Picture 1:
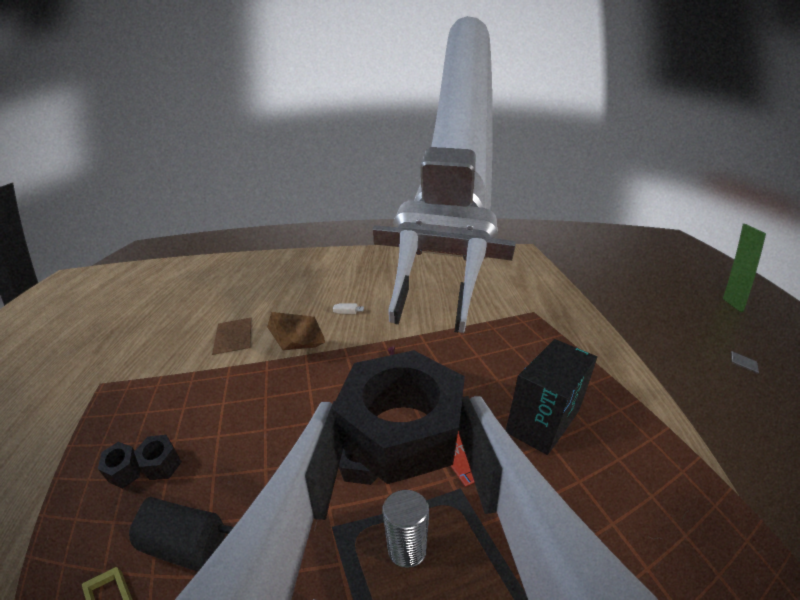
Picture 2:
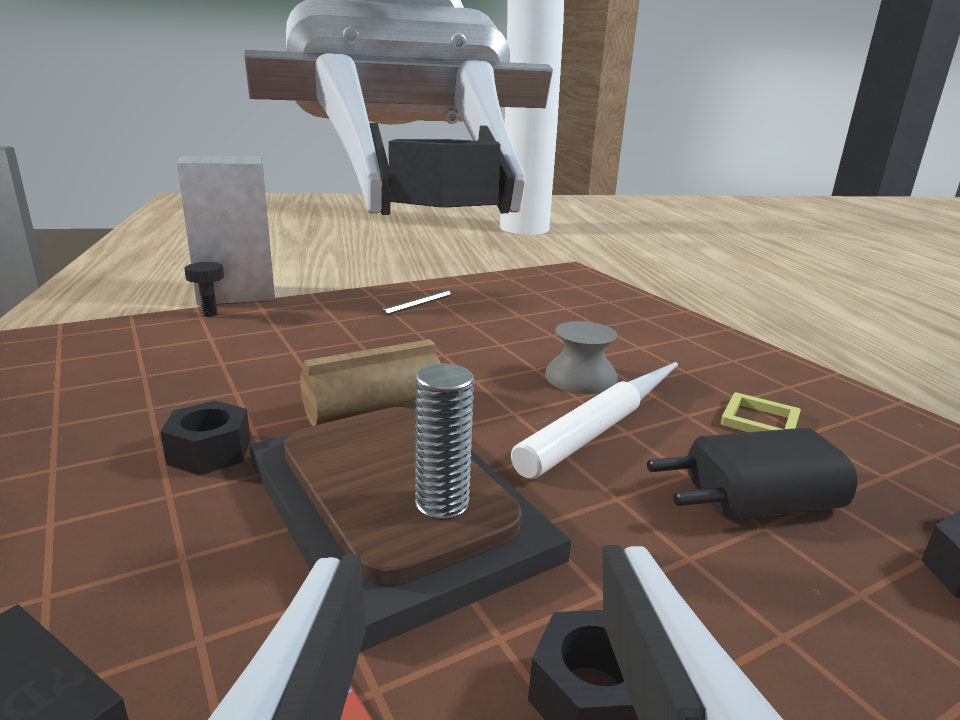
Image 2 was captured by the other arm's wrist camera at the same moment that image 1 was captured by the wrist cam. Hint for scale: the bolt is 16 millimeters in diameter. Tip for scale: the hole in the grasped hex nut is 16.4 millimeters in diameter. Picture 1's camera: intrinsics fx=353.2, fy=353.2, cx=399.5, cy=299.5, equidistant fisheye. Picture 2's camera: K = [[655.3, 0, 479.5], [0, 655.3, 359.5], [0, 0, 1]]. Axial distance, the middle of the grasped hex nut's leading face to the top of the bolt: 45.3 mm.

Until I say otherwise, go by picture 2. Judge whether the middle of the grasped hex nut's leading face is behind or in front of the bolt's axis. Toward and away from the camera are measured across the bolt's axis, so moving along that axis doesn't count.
behind
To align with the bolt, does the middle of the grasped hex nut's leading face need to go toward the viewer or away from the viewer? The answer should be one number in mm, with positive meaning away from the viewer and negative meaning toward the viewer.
-5
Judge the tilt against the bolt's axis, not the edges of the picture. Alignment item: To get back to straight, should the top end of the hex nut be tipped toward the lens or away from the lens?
The top end should be tipped 3° toward the lens.
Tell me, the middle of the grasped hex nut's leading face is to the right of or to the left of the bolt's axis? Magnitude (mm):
1 mm left
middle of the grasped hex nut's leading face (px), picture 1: [402, 432]
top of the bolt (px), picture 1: [405, 507]
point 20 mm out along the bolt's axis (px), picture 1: [404, 474]
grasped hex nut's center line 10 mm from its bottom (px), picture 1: [401, 404]
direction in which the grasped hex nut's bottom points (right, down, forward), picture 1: [0.03, 0.87, 0.50]
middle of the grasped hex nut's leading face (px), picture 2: [445, 199]
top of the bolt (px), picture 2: [445, 374]
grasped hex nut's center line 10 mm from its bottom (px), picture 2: [445, 157]
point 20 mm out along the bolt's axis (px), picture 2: [446, 304]
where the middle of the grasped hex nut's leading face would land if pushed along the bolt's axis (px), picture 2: [442, 366]
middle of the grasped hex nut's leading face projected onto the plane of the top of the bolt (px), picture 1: [405, 520]
